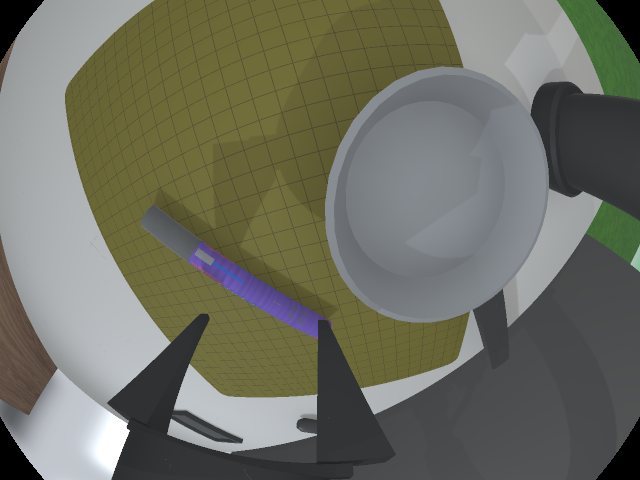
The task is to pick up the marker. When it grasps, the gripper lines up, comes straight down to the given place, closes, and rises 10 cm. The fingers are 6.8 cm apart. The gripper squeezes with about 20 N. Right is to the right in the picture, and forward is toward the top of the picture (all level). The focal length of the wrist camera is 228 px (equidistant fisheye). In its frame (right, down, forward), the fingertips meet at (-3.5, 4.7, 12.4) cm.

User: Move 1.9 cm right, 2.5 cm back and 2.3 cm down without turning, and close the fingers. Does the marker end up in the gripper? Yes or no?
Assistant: No

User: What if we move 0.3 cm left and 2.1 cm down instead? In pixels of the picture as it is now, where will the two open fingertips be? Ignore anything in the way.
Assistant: (216, 295) and (314, 298)
